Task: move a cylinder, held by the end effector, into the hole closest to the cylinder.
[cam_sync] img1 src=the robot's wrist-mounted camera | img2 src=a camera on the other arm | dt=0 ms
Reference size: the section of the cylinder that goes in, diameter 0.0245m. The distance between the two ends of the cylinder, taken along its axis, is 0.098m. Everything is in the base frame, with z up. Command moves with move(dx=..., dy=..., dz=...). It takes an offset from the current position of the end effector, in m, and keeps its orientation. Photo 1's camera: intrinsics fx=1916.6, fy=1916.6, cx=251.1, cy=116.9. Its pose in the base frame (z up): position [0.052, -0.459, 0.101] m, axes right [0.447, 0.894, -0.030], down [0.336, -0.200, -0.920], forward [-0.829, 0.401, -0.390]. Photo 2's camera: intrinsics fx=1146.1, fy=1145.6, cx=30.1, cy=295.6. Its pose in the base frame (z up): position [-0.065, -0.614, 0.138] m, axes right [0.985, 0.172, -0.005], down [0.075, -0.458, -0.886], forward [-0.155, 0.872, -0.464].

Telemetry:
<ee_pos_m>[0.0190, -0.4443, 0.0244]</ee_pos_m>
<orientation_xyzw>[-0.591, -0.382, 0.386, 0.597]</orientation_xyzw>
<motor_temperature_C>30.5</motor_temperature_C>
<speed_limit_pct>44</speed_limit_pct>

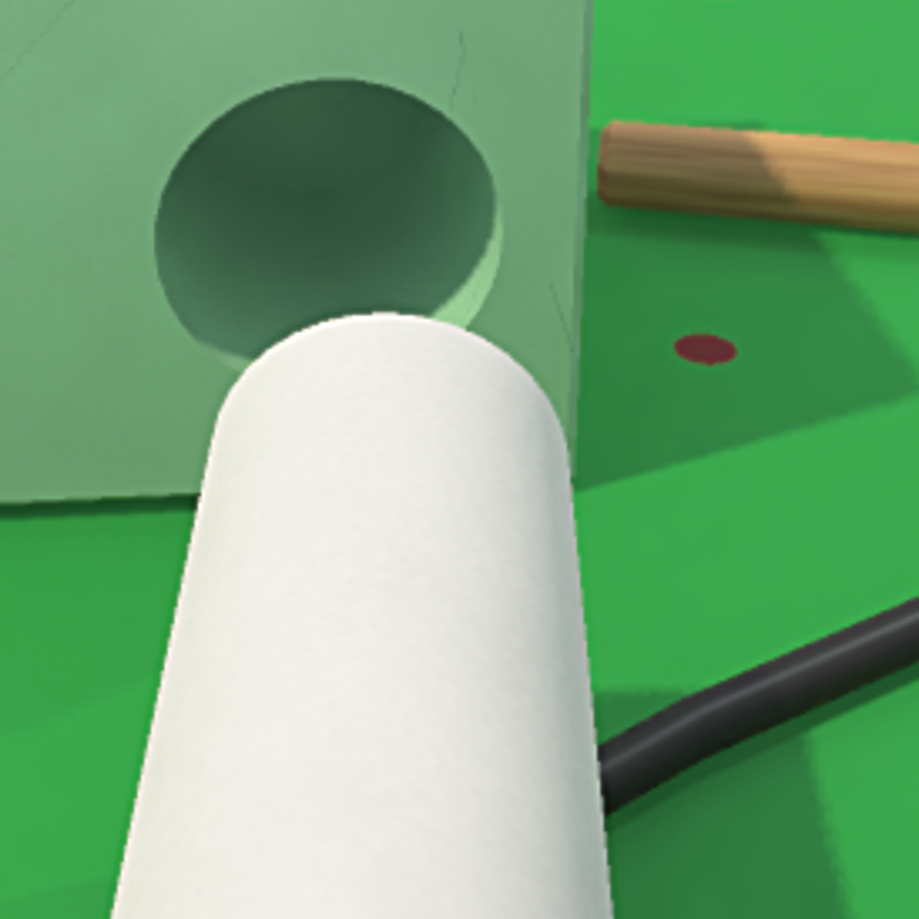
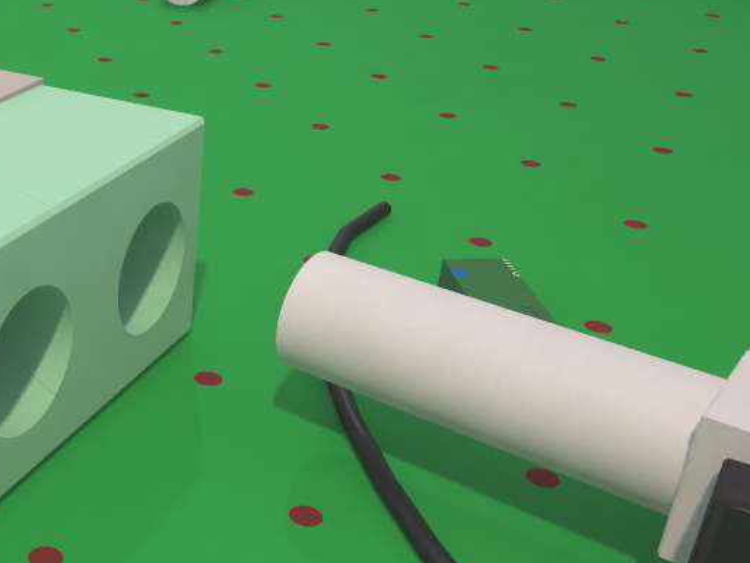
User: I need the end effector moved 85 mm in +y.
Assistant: move(dx=0.0000, dy=0.0850, dz=0.0000)
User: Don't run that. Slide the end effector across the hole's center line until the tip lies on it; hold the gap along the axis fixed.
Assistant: move(dx=-0.0006, dy=-0.0012, dz=0.0000)
